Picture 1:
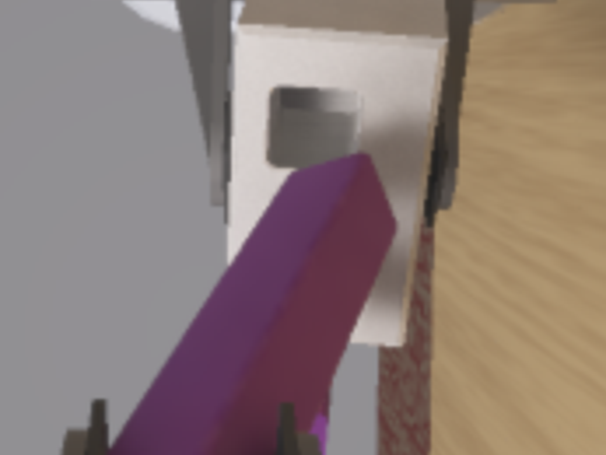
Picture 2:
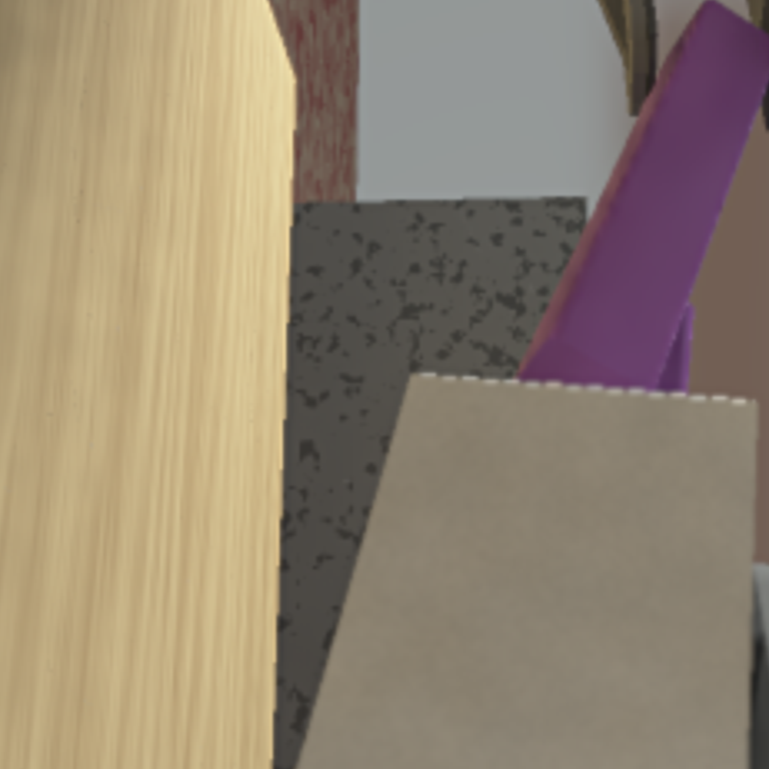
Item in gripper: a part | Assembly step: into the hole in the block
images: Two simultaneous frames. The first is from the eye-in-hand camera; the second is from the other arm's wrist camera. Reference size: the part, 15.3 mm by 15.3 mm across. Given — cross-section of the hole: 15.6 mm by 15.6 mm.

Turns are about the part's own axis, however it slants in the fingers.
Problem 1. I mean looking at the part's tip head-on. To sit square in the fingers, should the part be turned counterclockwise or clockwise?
Counterclockwise
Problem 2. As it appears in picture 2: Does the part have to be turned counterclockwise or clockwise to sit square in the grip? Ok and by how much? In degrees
Counterclockwise, 27°
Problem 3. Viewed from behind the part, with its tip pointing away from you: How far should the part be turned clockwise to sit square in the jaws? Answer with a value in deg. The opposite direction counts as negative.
27
